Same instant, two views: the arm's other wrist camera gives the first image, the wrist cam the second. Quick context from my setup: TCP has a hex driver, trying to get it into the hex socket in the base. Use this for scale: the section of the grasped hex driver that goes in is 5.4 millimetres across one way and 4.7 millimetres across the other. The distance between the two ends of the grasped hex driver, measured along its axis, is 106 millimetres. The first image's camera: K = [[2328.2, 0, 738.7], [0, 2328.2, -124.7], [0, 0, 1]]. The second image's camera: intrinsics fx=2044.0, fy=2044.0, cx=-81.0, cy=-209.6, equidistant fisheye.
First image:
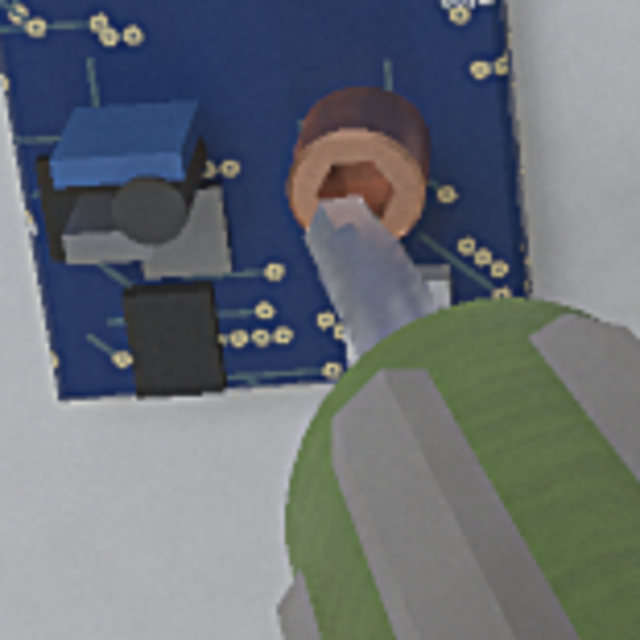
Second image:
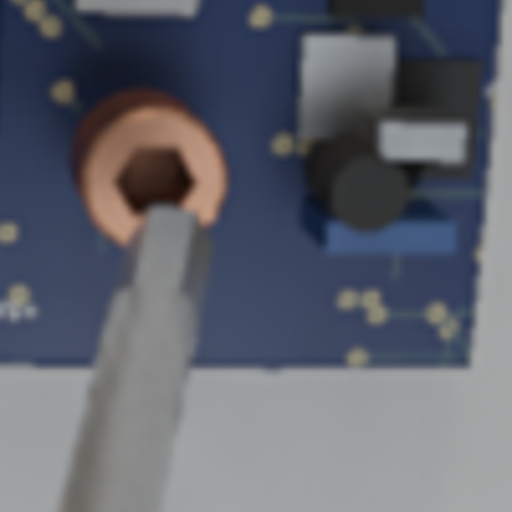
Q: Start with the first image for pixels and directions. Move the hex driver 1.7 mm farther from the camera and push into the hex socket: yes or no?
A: No. Swing the hex driver's rear end 9° left and 20° farther from the camera, pivoting on its tip. Then make that move, and guide it straight in.
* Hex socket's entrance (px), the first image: (355, 193)
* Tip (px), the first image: (343, 230)
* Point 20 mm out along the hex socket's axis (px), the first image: (324, 343)
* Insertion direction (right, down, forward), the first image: [-0.05, -0.36, 0.93]
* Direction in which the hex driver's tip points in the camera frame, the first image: [-0.28, -0.06, 0.96]
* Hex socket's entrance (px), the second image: (155, 182)
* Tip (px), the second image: (171, 237)
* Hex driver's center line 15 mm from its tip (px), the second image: (142, 367)
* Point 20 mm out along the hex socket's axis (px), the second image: (208, 259)
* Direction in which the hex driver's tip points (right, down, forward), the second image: [0.22, -0.30, 0.93]
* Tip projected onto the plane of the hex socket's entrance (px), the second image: (152, 206)
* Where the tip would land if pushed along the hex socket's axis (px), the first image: (355, 172)
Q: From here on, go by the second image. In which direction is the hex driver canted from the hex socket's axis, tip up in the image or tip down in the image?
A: Up
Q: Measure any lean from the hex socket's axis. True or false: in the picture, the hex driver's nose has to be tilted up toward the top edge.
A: False
